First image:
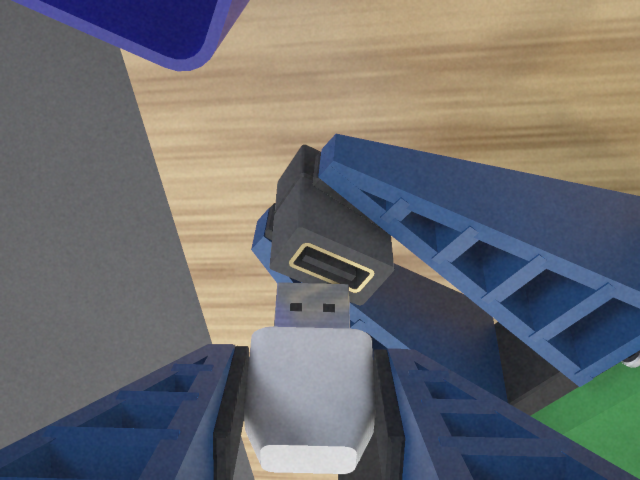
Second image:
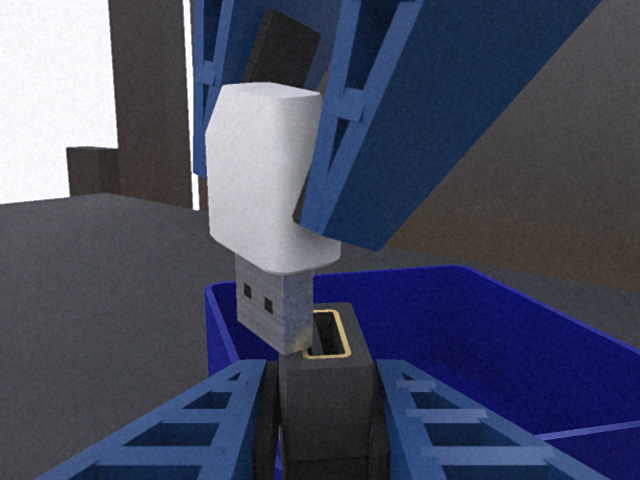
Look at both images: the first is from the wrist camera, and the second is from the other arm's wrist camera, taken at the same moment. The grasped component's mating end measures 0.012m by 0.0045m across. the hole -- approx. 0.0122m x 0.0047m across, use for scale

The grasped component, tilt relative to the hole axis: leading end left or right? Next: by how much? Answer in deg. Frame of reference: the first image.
0 degrees
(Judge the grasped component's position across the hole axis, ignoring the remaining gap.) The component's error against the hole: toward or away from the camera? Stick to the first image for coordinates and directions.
Away
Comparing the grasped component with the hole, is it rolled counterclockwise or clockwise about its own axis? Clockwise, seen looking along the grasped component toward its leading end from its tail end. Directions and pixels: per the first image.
counterclockwise
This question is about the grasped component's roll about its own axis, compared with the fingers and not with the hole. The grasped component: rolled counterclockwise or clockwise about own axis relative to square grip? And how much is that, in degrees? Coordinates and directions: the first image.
0 degrees
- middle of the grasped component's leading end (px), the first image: (312, 291)
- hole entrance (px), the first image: (331, 268)
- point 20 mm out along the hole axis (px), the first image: (332, 366)
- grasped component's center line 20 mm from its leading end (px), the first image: (310, 389)
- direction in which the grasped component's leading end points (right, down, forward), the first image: [0.01, -0.67, 0.74]
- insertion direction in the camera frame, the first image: [0.01, -0.67, 0.74]
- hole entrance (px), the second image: (321, 332)
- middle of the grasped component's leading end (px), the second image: (273, 333)
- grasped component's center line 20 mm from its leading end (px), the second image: (271, 185)
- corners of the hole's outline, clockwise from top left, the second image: (299, 313), (333, 311), (346, 354), (308, 356)
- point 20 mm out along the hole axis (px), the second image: (322, 186)
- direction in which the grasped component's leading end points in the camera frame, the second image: [-0.01, 0.94, 0.34]
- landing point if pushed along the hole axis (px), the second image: (273, 334)
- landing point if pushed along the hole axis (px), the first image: (312, 291)
